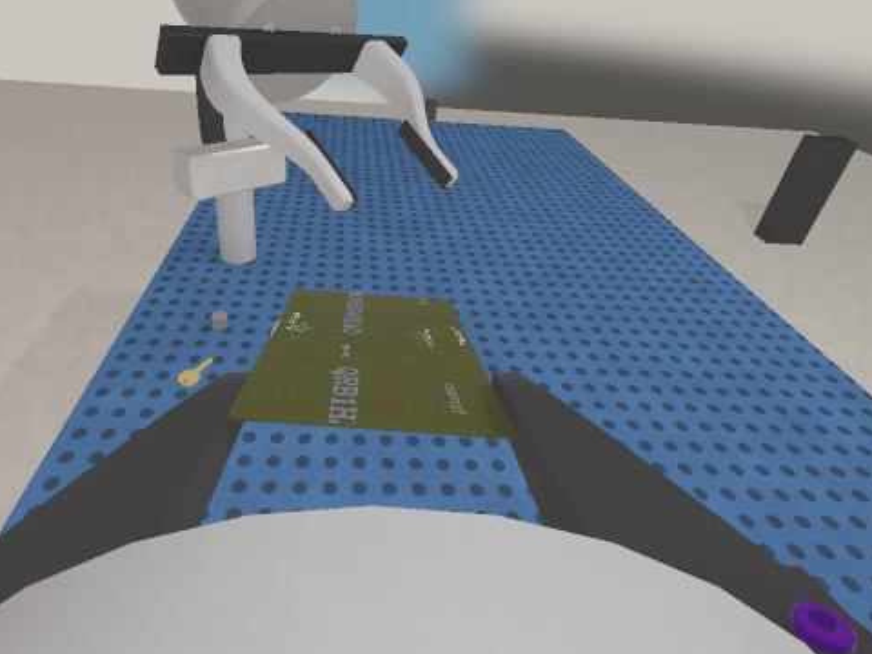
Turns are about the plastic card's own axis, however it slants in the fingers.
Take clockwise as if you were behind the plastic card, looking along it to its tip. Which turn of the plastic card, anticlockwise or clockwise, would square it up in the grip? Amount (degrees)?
anticlockwise, 4.4 degrees

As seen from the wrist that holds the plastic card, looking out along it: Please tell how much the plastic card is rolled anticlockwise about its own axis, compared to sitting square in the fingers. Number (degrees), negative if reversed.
-4.4

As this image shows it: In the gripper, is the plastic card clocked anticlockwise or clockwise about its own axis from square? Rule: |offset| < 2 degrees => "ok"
clockwise
